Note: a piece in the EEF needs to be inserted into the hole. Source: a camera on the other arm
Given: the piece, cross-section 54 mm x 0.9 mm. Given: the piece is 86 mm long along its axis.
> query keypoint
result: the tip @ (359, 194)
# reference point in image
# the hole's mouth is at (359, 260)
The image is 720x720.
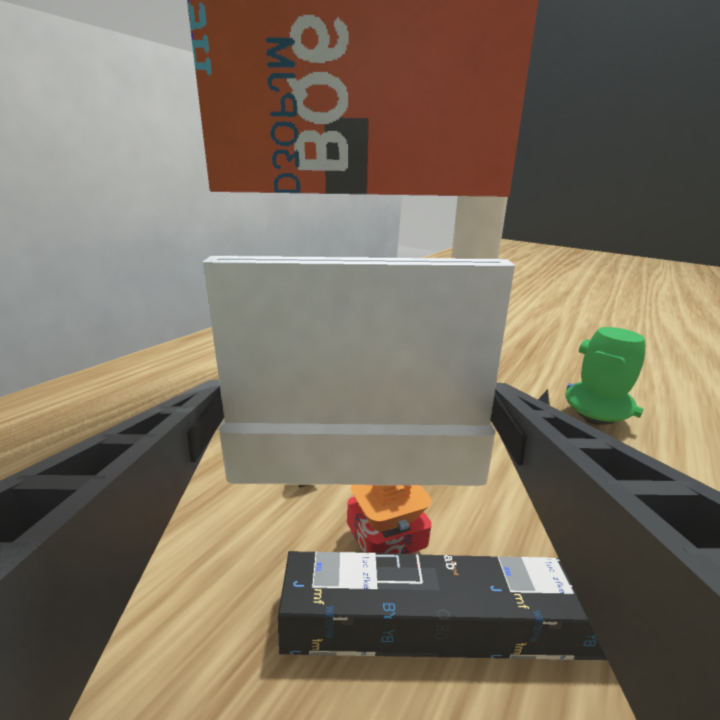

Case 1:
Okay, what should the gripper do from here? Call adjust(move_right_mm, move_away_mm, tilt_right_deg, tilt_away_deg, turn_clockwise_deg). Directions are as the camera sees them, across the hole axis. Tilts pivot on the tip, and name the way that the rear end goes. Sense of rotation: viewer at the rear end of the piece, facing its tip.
adjust(0.0, -0.1, 0, 0, 0)
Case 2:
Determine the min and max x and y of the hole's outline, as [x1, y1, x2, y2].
[221, 258, 496, 263]
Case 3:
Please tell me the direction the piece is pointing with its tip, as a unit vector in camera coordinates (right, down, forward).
[-0.02, 0.91, 0.42]
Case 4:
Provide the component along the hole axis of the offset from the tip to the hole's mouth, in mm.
12.0
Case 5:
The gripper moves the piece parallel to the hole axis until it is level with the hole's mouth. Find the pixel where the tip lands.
(359, 260)
